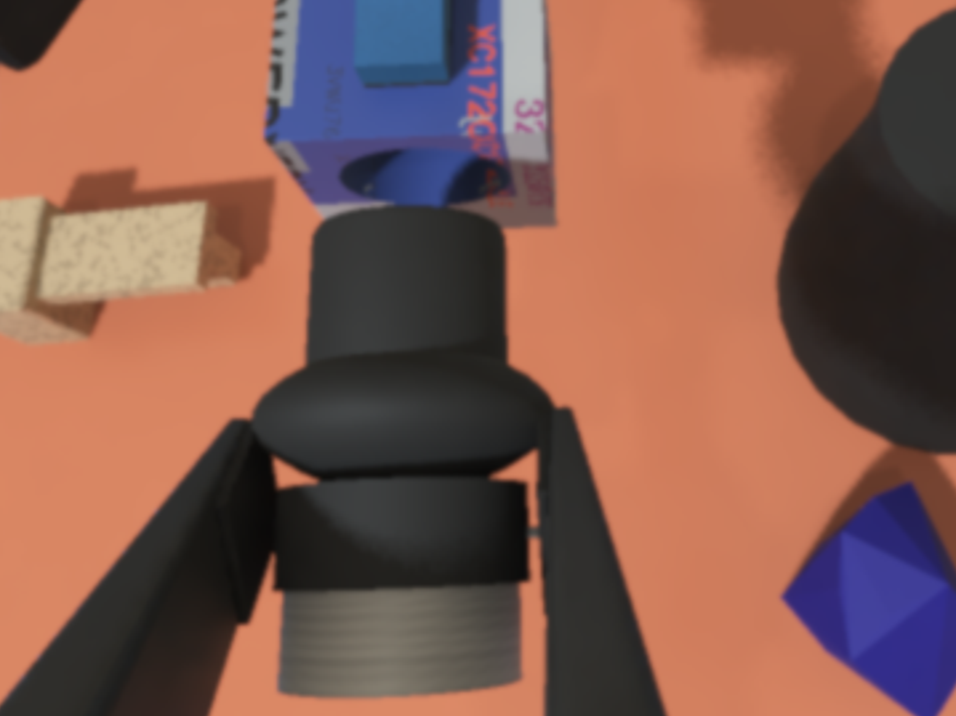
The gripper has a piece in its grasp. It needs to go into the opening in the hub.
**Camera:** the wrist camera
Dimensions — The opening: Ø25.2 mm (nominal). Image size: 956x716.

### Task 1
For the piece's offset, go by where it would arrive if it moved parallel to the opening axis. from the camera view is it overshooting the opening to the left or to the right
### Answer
to the left

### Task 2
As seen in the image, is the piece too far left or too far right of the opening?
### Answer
Too far left

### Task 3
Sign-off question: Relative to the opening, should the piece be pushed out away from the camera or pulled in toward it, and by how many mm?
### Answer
Out away from the camera, 15.3 mm

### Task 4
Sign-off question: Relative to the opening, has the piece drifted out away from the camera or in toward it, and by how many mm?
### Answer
In toward the camera, 15.3 mm
